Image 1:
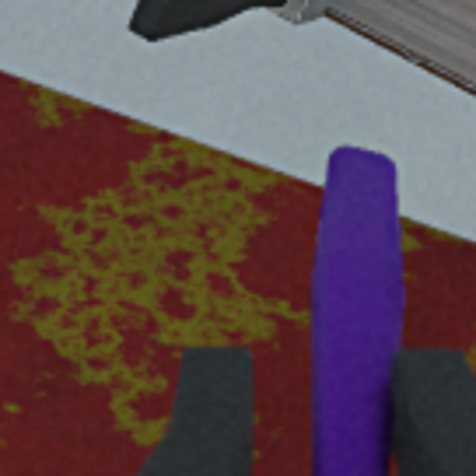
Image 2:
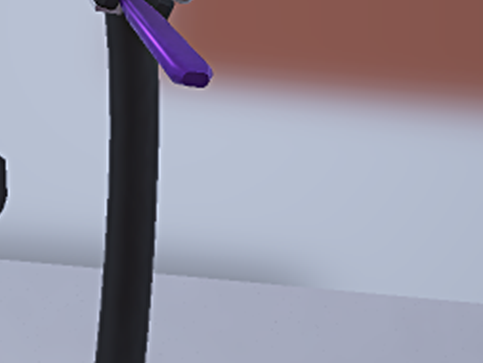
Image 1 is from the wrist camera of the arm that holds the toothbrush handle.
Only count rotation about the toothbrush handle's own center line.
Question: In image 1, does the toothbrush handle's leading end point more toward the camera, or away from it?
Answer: away
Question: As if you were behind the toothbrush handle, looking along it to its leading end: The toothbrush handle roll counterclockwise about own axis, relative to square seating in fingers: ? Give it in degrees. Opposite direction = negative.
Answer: -13
